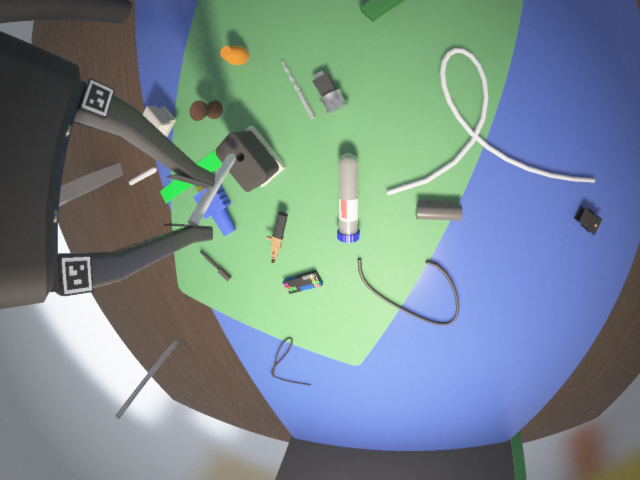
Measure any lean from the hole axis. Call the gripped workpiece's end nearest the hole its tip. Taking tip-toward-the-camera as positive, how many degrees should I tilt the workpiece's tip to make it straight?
-6 degrees

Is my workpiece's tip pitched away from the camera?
No.

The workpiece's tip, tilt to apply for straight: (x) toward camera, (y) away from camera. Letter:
y

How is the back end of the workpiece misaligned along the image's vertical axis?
Tilted down

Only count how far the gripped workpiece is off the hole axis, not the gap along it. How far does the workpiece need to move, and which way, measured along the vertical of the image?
4.2 mm toward the bottom

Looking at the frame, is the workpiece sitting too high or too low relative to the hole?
Too high

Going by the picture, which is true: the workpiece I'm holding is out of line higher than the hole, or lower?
higher
